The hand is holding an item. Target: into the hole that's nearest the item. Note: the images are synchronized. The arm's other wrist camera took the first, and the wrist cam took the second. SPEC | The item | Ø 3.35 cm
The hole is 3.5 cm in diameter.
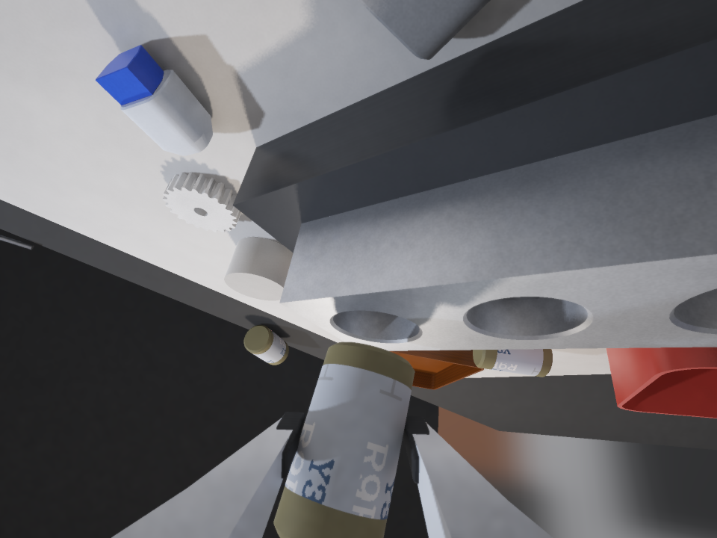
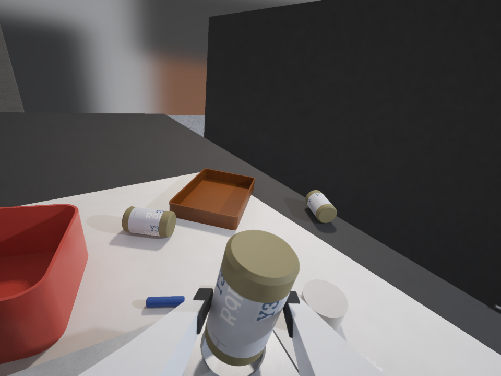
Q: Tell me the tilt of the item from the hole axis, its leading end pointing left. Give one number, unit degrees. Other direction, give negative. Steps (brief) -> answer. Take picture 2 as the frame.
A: Leading end at (235, 333)
50 mm back along its center line: (259, 265)
If it were straight, that would be at (246, 264)
The difference has a component of 13.0 px right
At about 2.23 px/mm, that's 13.0 / 2.23 = 5.8 mm
Its back end leans asin(5.8 / 50) = 7° that way, so its leading end points left
So: 7
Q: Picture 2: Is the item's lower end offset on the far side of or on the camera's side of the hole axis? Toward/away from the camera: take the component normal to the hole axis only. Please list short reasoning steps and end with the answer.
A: Picture 2: leading end at (235, 333), hole at (233, 342)
Picture 1: leading end at (371, 356), hole at (375, 328)
Let g be the gap along the axis, d the offset away from picture 2's camera, and s the offset to the right in picture 2
s ≈ 0.1 mm
In picture 2 it looks 4.0 mm out along the axis: 0.52 g + 0.86 d = 4.0
In picture 1 it looks 10.5 mm out along the axis: 0.95 g + 0.32 d - 0.02 s = 10.5
Solving: g = 11.9 mm, d = -2.6 mm
So: camera's side
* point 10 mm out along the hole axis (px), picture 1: (372, 353)
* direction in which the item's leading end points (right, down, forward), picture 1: [0.26, -0.85, 0.45]
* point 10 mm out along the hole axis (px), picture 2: (235, 331)
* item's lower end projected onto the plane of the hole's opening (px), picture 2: (233, 347)
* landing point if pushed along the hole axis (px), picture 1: (375, 326)
